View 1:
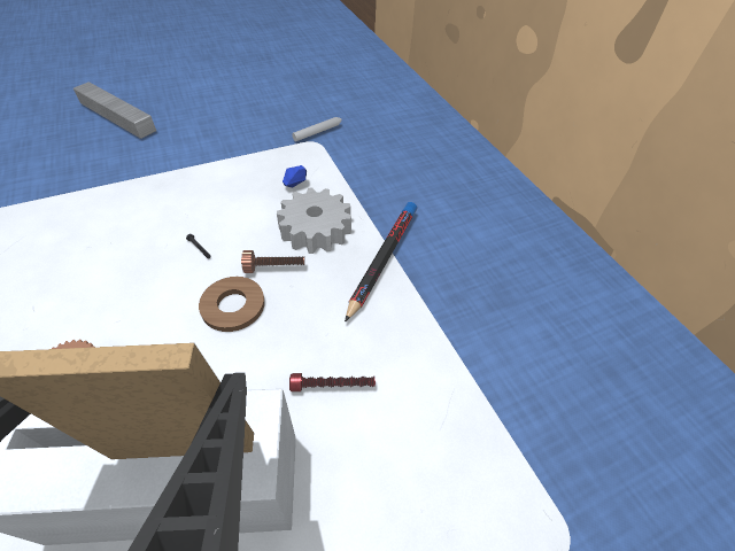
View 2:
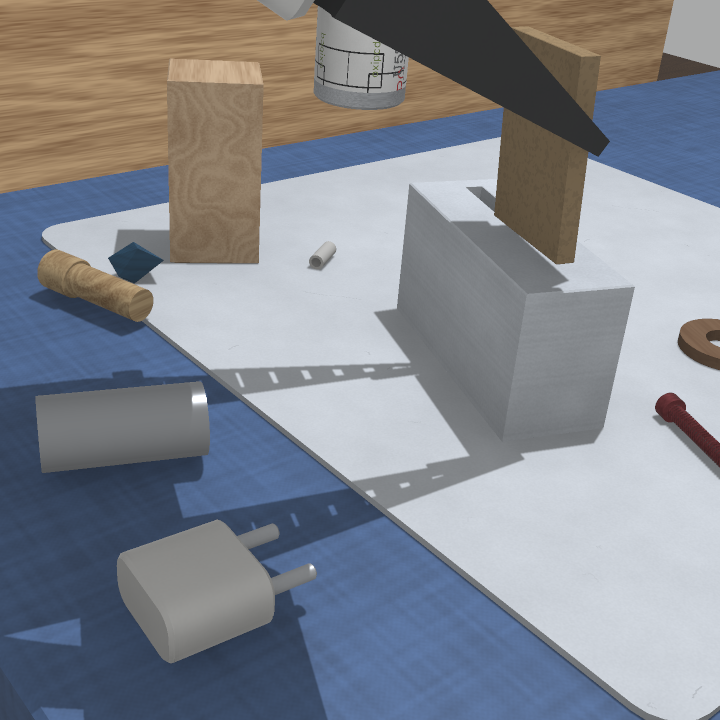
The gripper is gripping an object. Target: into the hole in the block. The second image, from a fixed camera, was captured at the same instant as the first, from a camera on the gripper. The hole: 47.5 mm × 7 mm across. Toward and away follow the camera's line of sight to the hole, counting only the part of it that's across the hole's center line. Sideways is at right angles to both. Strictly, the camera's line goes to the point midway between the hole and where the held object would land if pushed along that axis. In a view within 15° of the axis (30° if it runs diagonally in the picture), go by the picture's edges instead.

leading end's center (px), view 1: (184, 446)
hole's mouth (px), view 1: (80, 435)
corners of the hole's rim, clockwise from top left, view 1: (14, 429), (152, 422), (147, 442), (5, 449)
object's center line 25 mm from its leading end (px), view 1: (155, 421)
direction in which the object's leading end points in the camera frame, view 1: [0.00, 0.61, 0.79]
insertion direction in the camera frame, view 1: [-0.03, 0.64, 0.77]
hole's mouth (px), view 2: (499, 208)
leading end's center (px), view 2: (531, 238)
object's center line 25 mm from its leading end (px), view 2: (539, 166)
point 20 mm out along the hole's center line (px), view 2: (507, 156)
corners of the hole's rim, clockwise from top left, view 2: (465, 186), (481, 185), (537, 232), (519, 233)
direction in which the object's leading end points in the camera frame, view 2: [-0.03, 0.89, 0.46]
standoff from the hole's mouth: 0.0047 m
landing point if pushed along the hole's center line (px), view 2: (529, 250)
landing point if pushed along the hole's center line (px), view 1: (188, 450)

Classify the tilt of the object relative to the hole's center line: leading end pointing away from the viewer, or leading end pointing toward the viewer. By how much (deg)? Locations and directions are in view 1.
1° toward

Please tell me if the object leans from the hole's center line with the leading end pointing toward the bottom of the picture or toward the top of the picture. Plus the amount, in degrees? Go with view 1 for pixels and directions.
3° up

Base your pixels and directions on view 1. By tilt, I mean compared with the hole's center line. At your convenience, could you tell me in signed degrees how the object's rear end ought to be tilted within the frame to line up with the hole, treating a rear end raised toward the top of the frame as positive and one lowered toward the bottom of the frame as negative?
+3°

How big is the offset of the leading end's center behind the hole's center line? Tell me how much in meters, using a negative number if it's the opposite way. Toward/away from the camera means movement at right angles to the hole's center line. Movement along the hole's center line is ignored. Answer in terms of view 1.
-0.0348

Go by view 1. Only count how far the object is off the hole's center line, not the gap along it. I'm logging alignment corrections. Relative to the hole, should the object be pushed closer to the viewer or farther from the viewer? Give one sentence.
It should be pushed farther from the viewer.
